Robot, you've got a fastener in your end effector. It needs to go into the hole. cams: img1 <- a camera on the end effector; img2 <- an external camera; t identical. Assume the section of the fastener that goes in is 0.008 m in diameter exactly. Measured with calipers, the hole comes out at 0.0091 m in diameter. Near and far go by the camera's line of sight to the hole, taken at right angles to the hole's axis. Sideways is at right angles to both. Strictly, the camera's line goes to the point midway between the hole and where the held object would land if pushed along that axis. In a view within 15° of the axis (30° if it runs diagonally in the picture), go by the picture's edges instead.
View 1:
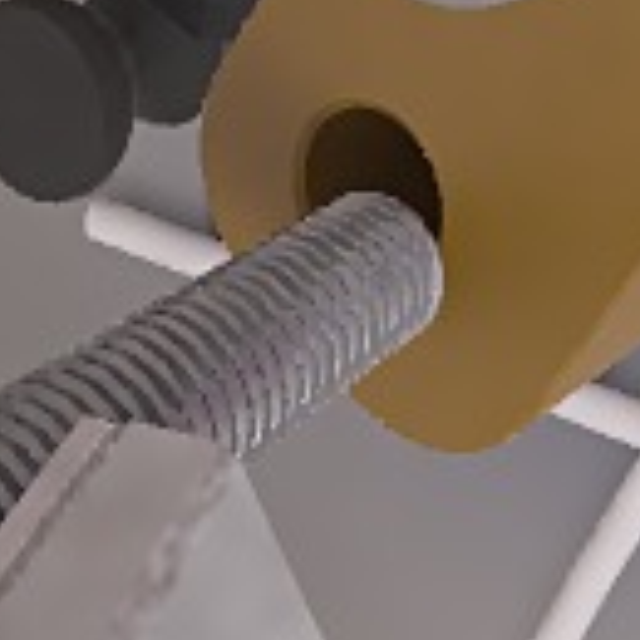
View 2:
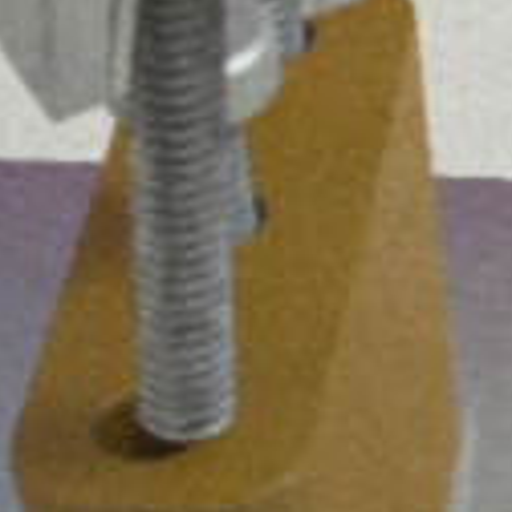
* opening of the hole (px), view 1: (365, 196)
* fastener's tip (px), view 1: (380, 263)
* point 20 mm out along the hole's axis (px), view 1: (132, 298)
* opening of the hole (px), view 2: (151, 422)
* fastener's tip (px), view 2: (185, 414)
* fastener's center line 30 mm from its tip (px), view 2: (176, 95)
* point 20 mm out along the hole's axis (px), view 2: (117, 225)
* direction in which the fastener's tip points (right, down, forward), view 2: [0.01, 0.80, 0.61]
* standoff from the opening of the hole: 1.8 mm
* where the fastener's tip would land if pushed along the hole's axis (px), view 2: (188, 430)
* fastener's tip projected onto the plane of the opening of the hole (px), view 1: (398, 255)
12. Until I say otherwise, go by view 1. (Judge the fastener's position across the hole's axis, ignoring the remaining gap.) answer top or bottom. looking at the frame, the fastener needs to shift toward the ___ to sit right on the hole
top
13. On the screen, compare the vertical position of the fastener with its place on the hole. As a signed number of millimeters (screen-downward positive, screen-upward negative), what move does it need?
-3.4 mm
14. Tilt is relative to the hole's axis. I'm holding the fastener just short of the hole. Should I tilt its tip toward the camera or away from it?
Toward the camera.
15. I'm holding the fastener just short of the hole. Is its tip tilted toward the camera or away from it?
Away from the camera.
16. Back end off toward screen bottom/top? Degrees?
Toward screen bottom, 3°
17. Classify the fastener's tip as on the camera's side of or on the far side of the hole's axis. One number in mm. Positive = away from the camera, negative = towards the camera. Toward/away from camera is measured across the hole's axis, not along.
-0.4
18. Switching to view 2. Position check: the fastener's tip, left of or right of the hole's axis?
right
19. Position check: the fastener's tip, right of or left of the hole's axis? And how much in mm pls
right, 2.8 mm
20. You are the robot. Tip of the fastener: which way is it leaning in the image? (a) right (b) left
b
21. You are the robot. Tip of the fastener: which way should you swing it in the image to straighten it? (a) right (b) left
a
